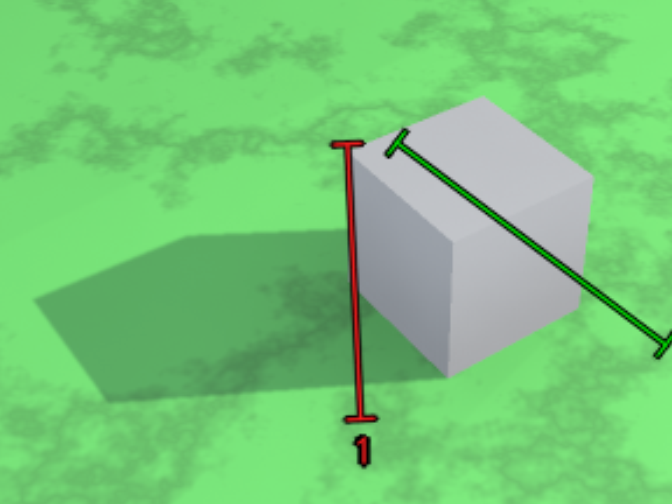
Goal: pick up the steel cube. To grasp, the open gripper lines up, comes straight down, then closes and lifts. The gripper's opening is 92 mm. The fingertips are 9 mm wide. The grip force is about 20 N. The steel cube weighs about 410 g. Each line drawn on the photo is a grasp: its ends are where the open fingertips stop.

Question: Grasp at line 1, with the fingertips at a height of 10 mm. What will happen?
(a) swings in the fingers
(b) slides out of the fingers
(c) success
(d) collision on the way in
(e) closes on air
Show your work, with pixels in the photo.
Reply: Open fingertips: [347, 144] and [360, 419]
Way in: clear.
The fingers overlap it by 27 mm from their tips.
They meet a corner or a slope.
That's too steep for friction to hold.
Answer: b
